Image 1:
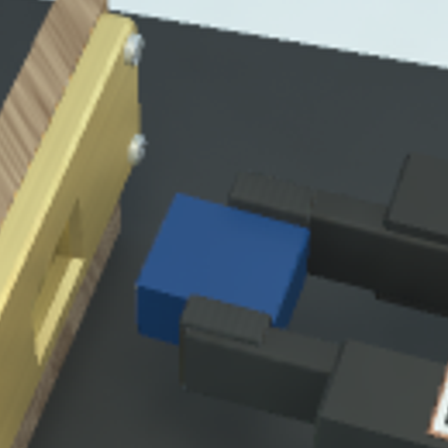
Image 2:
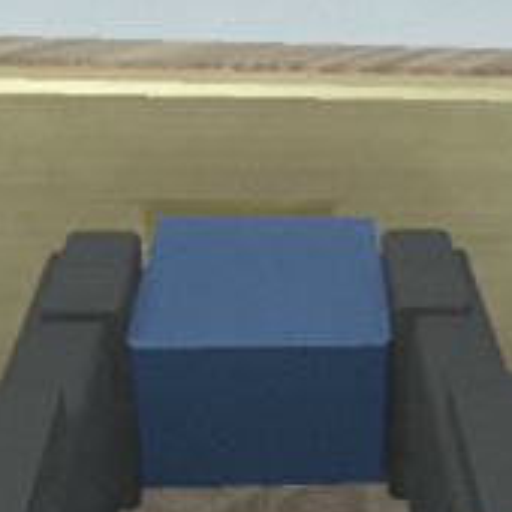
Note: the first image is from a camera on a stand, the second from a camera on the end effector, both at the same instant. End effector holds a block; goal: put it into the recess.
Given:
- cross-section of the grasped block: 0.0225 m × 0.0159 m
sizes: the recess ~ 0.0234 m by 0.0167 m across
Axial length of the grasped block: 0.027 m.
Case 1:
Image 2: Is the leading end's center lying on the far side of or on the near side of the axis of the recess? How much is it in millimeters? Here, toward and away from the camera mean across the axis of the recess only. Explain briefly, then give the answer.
Image 2: leading end at (269, 280), recess at (240, 274)
Image 1: leading end at (155, 263), recess at (58, 280)
Let g be the gap along the axis, d the offset away from image 2's camera, and s the offset to the right in image 2
s ≈ 3.4 mm
In image 2 it looks 0.6 mm out along the axis: 0.45 g + 0.89 d - 0.02 s = 0.6
In image 1 it looks 16.9 mm out along the axis: 0.97 g + 0.2 d + 0.15 s = 16.9
Solving: g = 18.7 mm, d = -8.7 mm
So: Near side, 8.7 mm
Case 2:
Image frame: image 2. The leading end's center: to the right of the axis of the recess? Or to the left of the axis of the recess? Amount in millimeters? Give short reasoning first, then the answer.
Leading end at (269, 280), recess at (240, 274)
Gap along the axis ≈ 18.8 mm
Pushed straight in, it lands at (269, 212)
Its miss has a component of 27.1 px right
Scale that way ≈ 8.09 px/mm
Offset = 27.1 / 8.09 = 3.3 mm
So: Right, 3.3 mm
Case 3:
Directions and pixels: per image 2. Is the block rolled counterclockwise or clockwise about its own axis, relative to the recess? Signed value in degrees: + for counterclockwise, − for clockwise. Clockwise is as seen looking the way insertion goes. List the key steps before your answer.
Across its leading end, its midline runs from (169, 281) to (366, 280)
Matched to the recess, that would run from (169, 280) to (366, 281)
So it's rolled about 0°
So: 0
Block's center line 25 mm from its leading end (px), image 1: (280, 298)
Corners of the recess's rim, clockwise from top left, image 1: (76, 208), (80, 261), (40, 352), (34, 301)
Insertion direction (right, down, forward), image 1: [-0.95, -0.27, 0.14]
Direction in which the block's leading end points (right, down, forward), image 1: [-0.95, -0.29, 0.15]
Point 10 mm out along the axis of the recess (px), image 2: (238, 311)
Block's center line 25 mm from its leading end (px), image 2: (262, 406)
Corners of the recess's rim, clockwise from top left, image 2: (141, 213), (333, 214), (331, 330), (149, 332)
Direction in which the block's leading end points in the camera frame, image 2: [-0.12, -0.47, 0.87]
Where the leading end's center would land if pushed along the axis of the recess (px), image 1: (62, 238)
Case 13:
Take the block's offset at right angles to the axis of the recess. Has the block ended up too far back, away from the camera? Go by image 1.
No
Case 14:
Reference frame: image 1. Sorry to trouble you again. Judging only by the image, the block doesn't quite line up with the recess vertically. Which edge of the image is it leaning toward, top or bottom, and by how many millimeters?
Top, 8.0 mm
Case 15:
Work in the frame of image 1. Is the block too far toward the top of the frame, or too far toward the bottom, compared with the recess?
Too far toward the top
